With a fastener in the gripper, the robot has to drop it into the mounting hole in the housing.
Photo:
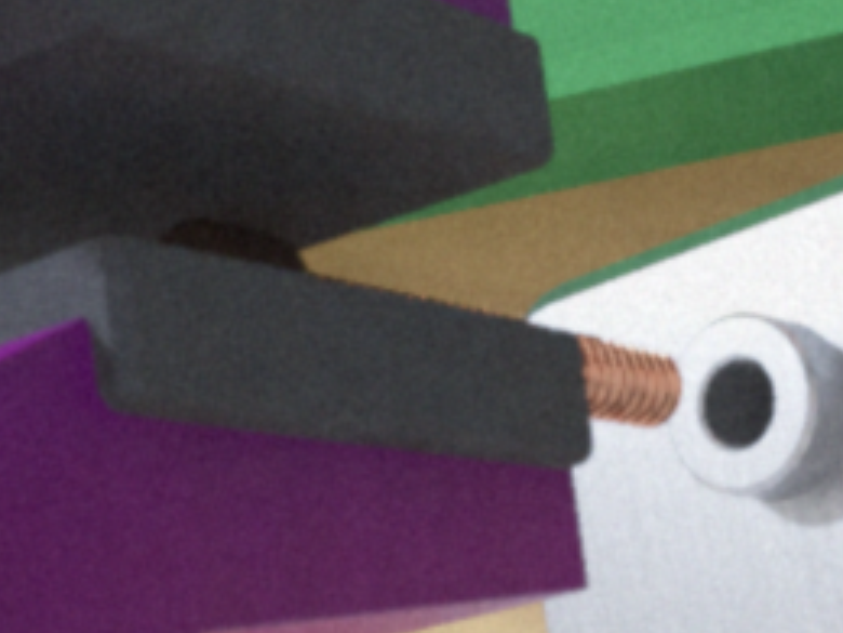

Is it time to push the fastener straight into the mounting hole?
Yes. It's lined up and straight, so push it straight in.
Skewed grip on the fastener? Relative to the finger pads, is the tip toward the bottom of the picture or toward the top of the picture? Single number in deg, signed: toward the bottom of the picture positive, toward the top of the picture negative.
0.3
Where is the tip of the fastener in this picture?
(653, 389)
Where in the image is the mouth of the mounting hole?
(736, 402)
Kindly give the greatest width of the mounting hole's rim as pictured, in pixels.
90
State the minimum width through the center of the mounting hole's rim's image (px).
73
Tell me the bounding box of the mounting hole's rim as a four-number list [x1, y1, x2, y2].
[699, 358, 772, 447]
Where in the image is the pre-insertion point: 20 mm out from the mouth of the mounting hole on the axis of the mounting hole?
(442, 348)
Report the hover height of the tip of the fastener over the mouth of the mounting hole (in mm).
6
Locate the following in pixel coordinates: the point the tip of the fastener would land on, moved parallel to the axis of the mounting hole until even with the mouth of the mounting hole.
(737, 404)
